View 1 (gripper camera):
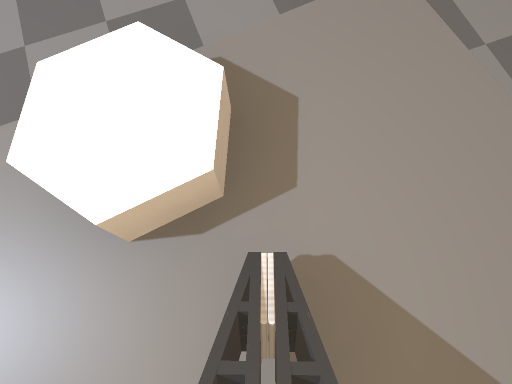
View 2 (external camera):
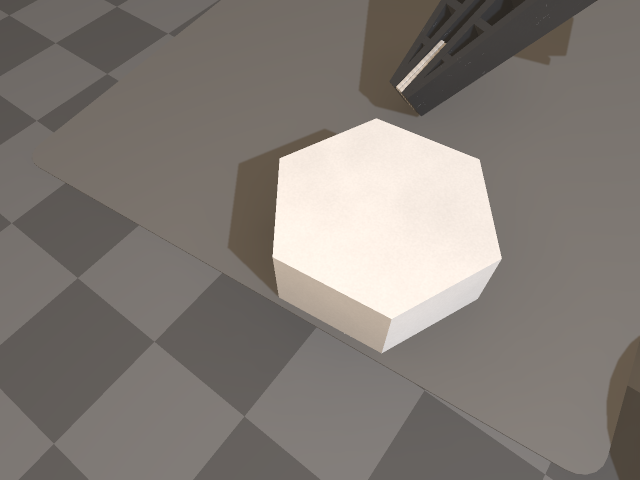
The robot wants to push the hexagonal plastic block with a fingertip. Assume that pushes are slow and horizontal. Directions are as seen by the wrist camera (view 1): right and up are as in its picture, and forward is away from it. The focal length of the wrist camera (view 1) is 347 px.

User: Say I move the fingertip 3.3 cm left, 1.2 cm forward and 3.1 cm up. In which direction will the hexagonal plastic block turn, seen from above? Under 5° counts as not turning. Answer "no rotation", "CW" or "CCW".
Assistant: no rotation

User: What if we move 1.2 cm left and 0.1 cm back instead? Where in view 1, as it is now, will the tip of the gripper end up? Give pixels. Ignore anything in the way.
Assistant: [230, 272]

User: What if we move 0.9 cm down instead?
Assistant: [268, 298]

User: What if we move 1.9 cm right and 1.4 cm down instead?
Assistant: [324, 312]
